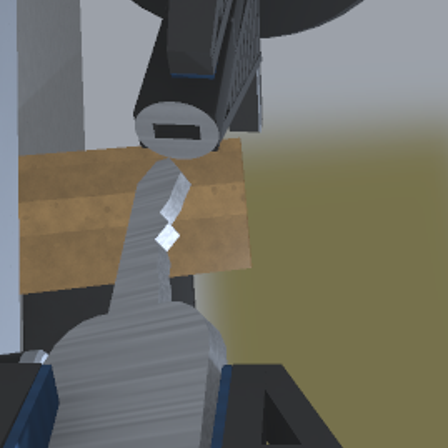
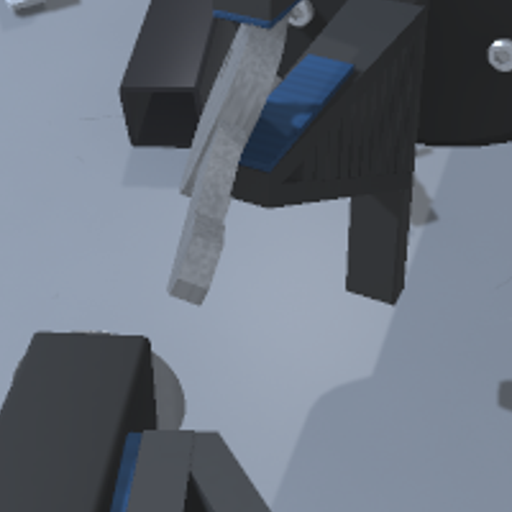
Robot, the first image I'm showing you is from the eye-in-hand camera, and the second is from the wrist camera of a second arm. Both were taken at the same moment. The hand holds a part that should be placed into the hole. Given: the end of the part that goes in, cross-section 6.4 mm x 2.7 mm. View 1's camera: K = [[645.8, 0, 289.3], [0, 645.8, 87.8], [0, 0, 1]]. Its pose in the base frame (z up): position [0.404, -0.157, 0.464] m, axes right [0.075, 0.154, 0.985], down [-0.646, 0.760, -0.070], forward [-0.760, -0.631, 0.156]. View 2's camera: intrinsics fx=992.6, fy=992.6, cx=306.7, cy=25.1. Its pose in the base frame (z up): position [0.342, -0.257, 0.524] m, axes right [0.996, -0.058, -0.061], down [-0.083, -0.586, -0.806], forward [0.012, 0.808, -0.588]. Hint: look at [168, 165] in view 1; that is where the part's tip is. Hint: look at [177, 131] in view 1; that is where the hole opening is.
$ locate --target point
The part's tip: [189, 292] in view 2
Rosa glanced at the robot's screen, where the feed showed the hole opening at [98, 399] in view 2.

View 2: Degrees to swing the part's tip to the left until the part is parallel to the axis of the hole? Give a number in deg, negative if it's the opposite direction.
1
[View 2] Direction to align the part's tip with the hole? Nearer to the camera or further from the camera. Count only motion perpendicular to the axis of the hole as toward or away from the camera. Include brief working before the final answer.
View 2: tip at [189, 292], hole at [98, 399]
View 1: tip at [168, 165], hole at [177, 131]
Let g be the gap along the axis, d the offset away from view 2's camera, and s the offset to the right in view 2
s ≈ 4.3 mm
In view 2 it looks 9.4 mm out along the axis: 0.73 g - 0.68 d + 0.03 s = 9.4
In view 1 it looks 4.6 mm out along the axis: 0.75 g + 0.34 d - 0.56 s = 4.6
Solving: g = 10.4 mm, d = -2.4 mm
So: Further
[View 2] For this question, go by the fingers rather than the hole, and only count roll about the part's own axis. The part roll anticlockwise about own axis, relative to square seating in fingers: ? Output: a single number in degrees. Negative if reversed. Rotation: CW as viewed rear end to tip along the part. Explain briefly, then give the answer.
Across its tip, its midline runs from [173, 286] to [204, 298]
Square in the fingers, that would run from [172, 291] to [206, 293]
So it's rolled about 22° anticlockwise
So: 22
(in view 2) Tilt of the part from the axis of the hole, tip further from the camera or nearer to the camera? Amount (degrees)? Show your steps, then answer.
Tip at [189, 292]
30 mm back along its center line: [234, 100]
If it were straight, that would be at [234, 109]
The difference has a component of 9.1 px nearer to the camera
At about 8.16 px/mm, that's 9.1 / 8.16 = 1.1 mm
Its rear end leans asin(1.1 / 30) = 2° that way, so its tip points further from the camera
So: Further, 2°
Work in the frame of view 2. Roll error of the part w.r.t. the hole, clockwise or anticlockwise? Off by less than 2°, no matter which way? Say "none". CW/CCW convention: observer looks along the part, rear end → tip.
Anticlockwise
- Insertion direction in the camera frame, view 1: [0.05, -0.69, 0.72]
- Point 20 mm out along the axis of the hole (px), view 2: [153, 231]
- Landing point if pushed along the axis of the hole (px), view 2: [164, 389]
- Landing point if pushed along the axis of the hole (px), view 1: [181, 108]
